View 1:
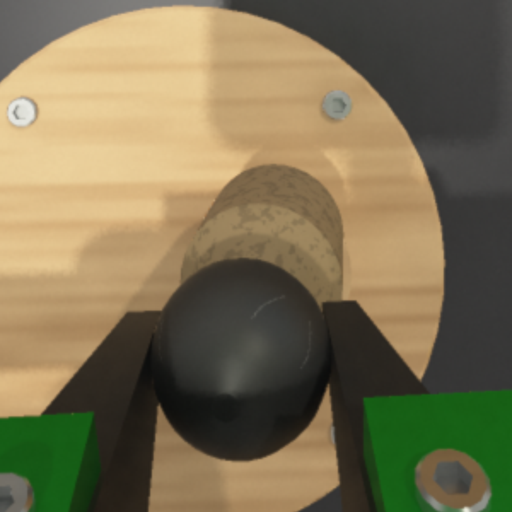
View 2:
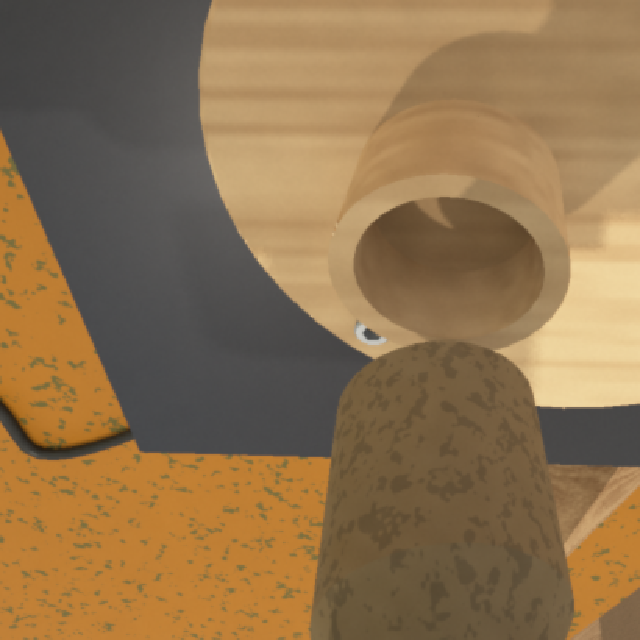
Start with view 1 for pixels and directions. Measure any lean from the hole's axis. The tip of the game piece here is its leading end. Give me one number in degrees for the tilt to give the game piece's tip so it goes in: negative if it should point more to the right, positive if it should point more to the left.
+7.5°

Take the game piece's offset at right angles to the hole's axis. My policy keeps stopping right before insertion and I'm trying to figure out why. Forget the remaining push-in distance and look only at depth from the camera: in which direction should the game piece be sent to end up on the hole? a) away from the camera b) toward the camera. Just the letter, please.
a

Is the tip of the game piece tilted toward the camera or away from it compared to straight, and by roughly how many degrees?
Toward the camera, 3.9°

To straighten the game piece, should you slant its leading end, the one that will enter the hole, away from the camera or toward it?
away

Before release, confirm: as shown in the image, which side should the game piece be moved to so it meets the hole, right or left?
Left

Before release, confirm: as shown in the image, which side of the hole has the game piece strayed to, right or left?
Right

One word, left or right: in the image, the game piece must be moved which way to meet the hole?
left
